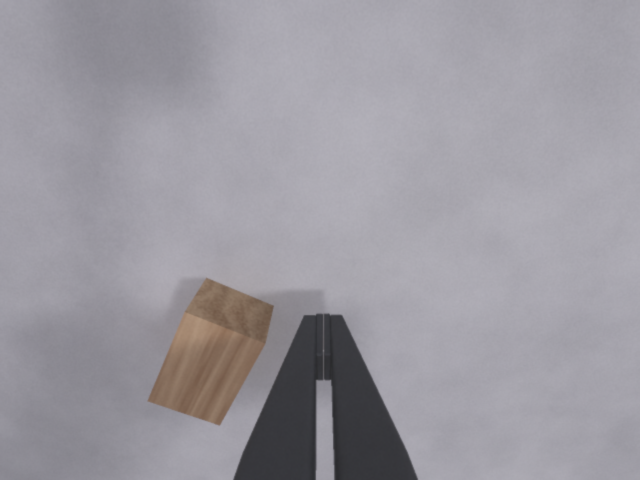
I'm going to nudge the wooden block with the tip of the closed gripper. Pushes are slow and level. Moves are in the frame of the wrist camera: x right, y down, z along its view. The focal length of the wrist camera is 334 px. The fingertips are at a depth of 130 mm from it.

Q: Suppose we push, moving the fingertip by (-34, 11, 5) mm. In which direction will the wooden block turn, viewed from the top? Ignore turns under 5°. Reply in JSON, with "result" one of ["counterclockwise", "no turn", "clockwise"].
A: {"result": "counterclockwise"}

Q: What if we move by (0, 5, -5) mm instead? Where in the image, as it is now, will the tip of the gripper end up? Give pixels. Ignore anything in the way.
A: (323, 341)
